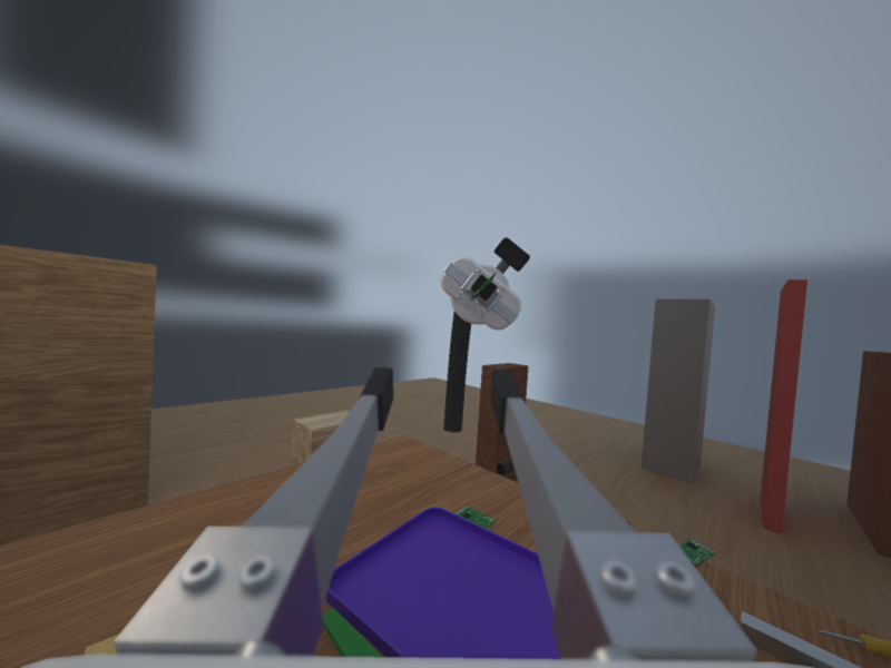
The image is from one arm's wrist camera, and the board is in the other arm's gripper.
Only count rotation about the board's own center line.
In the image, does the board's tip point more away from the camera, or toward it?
Toward
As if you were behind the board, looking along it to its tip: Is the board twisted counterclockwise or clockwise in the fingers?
Counterclockwise
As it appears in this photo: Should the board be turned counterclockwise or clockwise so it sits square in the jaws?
Counterclockwise
